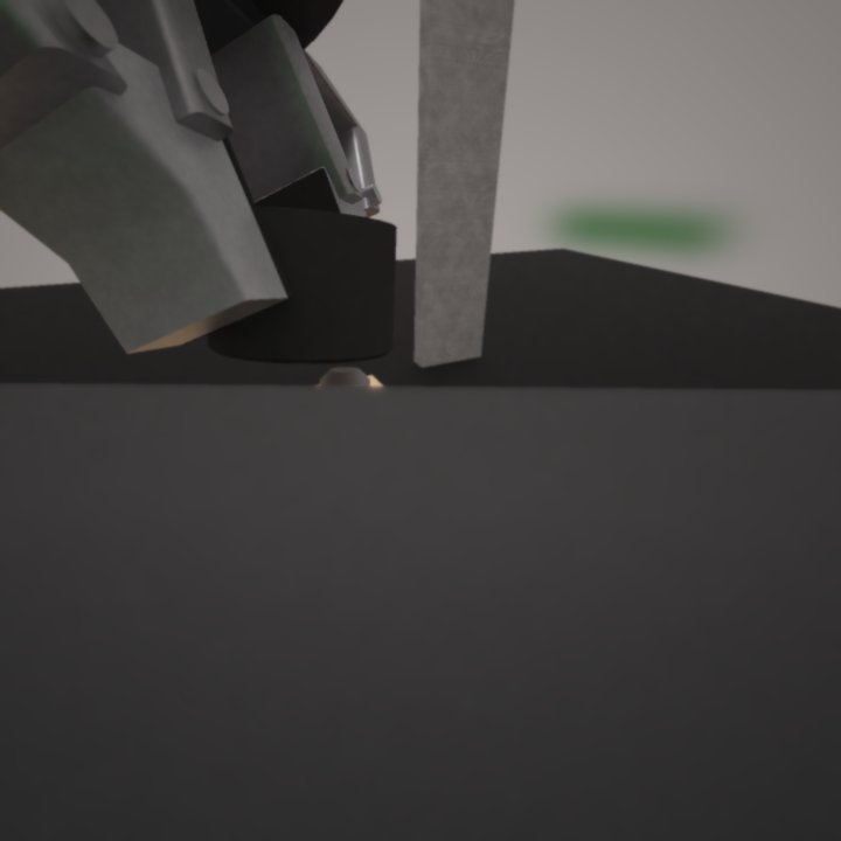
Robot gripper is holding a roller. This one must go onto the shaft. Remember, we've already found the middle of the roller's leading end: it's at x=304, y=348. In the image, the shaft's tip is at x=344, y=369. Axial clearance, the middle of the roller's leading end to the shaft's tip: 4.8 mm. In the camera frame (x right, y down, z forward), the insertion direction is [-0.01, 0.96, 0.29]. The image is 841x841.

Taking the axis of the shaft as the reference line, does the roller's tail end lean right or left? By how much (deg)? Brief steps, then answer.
Leading end at x=304, y=348
20 mm back along its center line: x=301, y=227
If it were straight, that would be at x=296, y=227
The difference has a component of 4.9 px right
At about 6.24 px/mm, that's 4.9 / 6.24 = 0.8 mm
Its tail end leans asin(0.8 / 20) = 2° that way, so its leading end points left
=> Right, 2°
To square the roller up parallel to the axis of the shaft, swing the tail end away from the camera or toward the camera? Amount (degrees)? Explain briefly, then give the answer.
If it were straight, the roller would be seen about 82° from end-on
It's seen about 81° from end-on
Its tail end leans 82 - 81 = 1° toward the camera, so its leading end points away from the camera
=> Away, 1°
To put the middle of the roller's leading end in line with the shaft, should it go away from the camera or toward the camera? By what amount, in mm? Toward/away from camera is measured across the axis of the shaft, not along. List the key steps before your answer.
Leading end at x=304, y=348, shaft at x=344, y=369
Gap along the axis ≈ 4.8 mm
Pushed straight on, it lands at x=306, y=374
Its miss has a component of 4.1 px toward the camera
Scale that way ≈ 0.99 px/mm
Offset = 4.1 / 0.99 = 4.1 mm
=> Away, 4.1 mm
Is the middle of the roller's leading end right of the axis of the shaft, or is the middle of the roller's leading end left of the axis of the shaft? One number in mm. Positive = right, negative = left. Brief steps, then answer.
Leading end at x=304, y=348, shaft at x=344, y=369
Gap along the axis ≈ 4.8 mm
Pushed straight on, it lands at x=306, y=374
Its miss has a component of 38.4 px left
Scale that way ≈ 5.43 px/mm
Offset = 38.4 / 5.43 = 7.1 mm
=> -7.1
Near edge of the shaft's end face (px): x=345, y=372
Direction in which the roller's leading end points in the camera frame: [-0.05, 0.95, 0.30]
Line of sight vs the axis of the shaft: 80°
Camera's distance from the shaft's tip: 8.8 cm
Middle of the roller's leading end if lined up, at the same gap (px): x=343, y=344
